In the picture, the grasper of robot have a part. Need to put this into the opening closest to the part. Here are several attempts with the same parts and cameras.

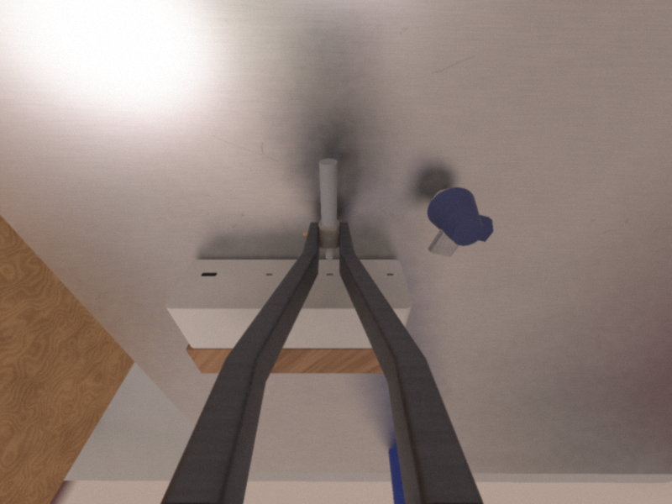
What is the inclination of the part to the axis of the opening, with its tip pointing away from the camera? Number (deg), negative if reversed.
0
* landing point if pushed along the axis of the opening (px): [329, 274]

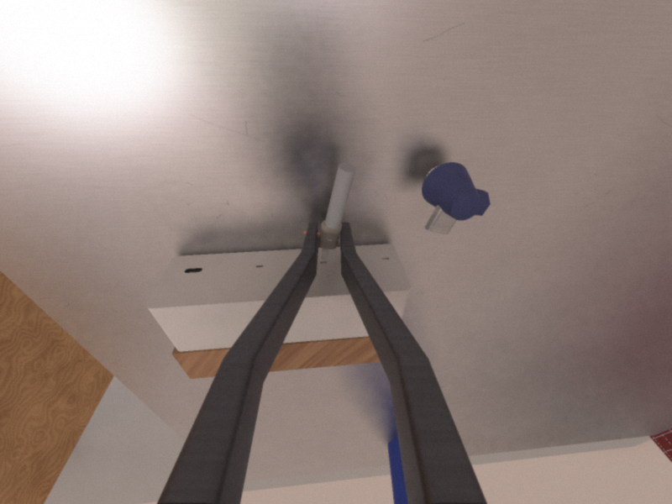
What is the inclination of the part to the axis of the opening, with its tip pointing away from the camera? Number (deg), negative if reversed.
5
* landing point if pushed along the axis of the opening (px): [323, 260]

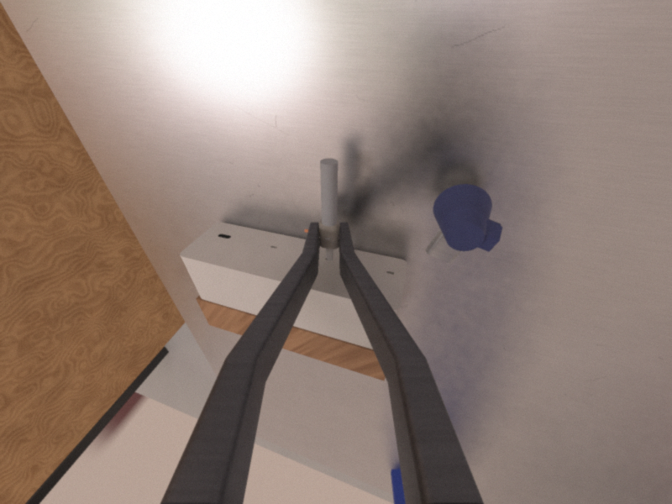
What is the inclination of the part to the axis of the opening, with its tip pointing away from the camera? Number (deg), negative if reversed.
0
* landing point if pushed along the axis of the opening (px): [329, 263]

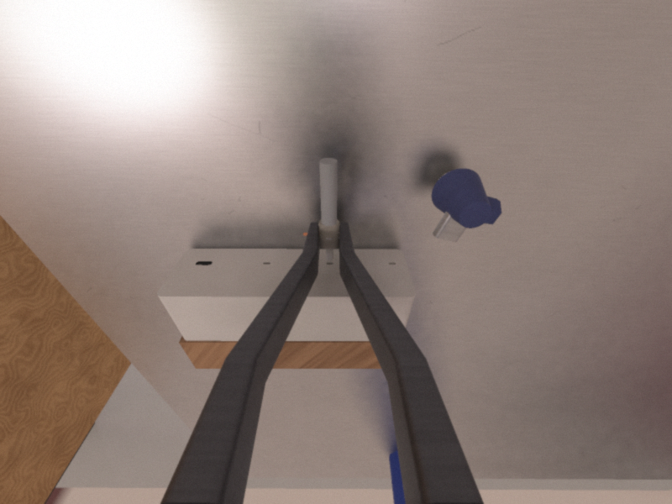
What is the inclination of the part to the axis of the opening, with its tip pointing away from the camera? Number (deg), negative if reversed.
0
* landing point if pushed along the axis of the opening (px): [329, 263]

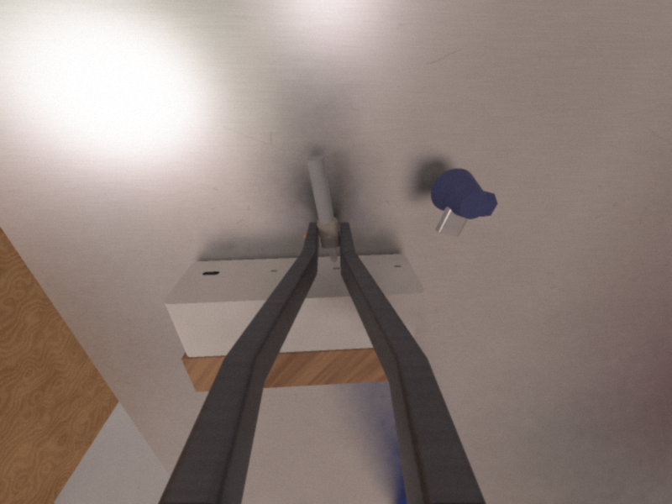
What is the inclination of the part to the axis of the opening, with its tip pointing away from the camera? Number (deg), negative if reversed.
2
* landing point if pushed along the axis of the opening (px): [334, 271]

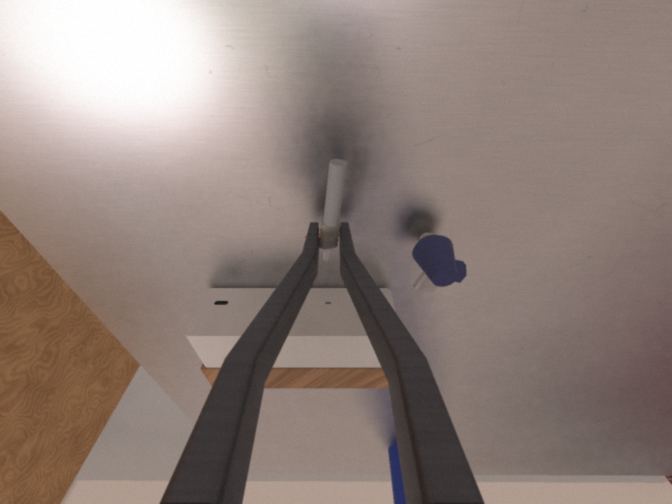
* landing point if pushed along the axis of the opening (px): [327, 305]
